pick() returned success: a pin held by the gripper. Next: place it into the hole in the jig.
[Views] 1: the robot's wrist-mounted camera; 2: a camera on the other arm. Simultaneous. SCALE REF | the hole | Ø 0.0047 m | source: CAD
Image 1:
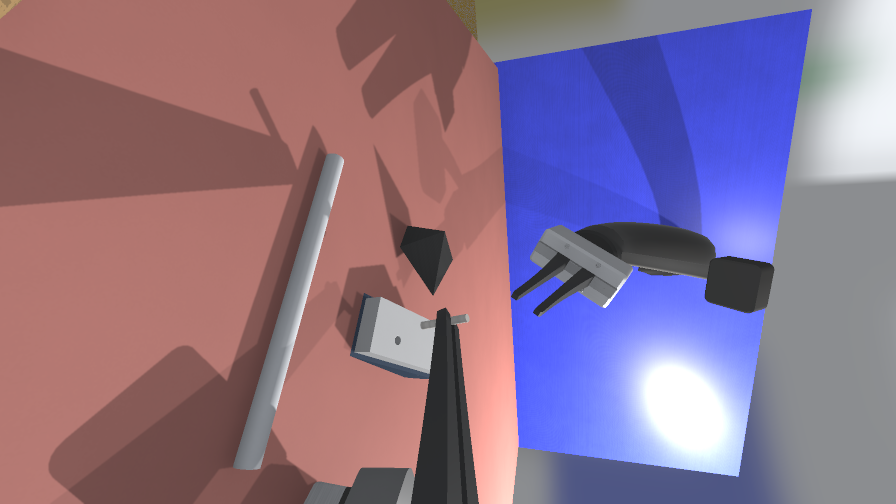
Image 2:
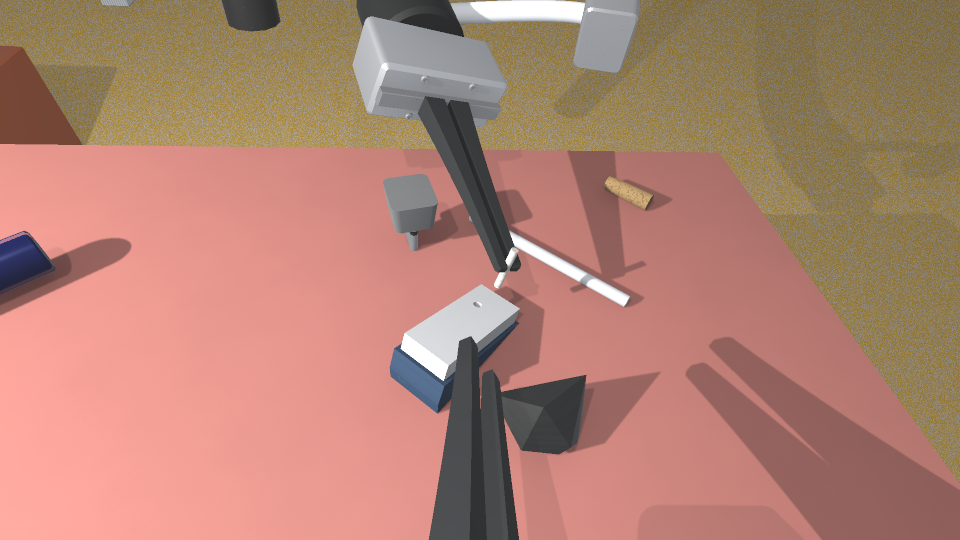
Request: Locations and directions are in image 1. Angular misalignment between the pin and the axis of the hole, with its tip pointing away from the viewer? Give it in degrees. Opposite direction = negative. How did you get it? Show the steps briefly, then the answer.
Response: Tip at (422, 325)
20 mm back along its center line: (455, 320)
If it were straight, that would be at (454, 323)
The difference has a component of 1.7 px away from the viewer
At about 1.07 px/mm, that's 1.7 / 1.07 = 1.6 mm
Its rear end leans asin(1.6 / 20) = 5° that way, so its tip points toward the viewer
Answer: -5
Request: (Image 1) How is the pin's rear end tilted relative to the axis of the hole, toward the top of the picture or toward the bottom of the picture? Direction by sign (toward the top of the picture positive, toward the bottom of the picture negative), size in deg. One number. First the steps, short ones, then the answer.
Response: Tip at (422, 325)
20 mm back along its center line: (455, 320)
If it were straight, that would be at (454, 323)
The difference has a component of 3.9 px toward the top of the picture
At about 2.04 px/mm, that's 3.9 / 2.04 = 1.9 mm
Its rear end leans asin(1.9 / 20) = 5° that way, so its tip points toward the bottom of the picture
Answer: 5
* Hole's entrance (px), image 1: (397, 340)
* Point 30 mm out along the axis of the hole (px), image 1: (443, 339)
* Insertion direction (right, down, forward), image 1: [-0.83, 0.15, 0.53]
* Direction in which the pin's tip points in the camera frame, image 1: [-0.87, 0.23, 0.44]
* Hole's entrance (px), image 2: (477, 304)
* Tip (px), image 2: (497, 285)
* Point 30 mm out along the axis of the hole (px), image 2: (491, 262)
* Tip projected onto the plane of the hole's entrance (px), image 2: (488, 309)
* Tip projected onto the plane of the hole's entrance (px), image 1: (397, 327)
